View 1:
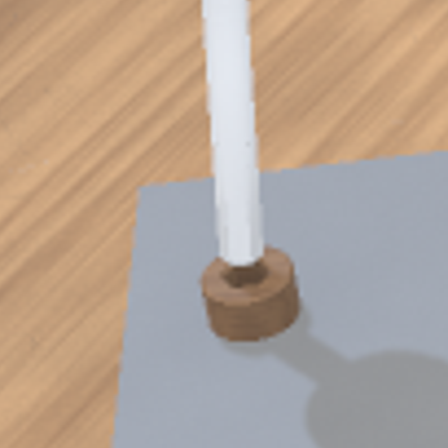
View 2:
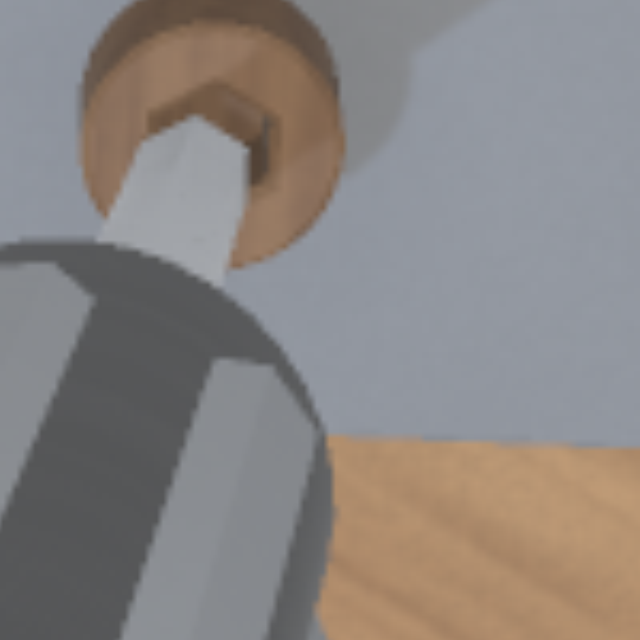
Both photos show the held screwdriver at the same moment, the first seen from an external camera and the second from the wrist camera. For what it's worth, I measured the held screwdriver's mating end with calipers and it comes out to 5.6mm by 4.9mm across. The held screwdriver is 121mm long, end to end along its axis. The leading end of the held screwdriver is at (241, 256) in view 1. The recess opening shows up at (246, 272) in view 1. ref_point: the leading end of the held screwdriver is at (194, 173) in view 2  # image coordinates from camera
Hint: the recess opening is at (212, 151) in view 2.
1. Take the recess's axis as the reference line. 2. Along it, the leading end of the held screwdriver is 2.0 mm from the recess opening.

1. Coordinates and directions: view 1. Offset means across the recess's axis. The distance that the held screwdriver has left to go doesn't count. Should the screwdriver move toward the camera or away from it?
toward

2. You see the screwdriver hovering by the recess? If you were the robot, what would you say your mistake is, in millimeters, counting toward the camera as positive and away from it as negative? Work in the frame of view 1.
-0.9 mm

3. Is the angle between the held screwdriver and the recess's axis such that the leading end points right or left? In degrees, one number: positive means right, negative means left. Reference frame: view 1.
-6

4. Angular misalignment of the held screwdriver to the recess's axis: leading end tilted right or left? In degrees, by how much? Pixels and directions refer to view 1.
left, 6°
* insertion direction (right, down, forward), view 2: [0.07, -0.47, 0.88]
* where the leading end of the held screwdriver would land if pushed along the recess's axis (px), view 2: (193, 158)
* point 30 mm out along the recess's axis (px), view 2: (225, 409)
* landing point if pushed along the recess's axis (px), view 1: (244, 268)
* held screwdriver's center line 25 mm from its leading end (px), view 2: (131, 330)

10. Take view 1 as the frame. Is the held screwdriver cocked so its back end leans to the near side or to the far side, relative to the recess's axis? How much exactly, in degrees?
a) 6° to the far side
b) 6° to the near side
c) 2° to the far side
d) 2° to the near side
a
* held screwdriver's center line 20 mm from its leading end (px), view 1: (232, 124)
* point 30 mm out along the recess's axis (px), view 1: (209, 88)
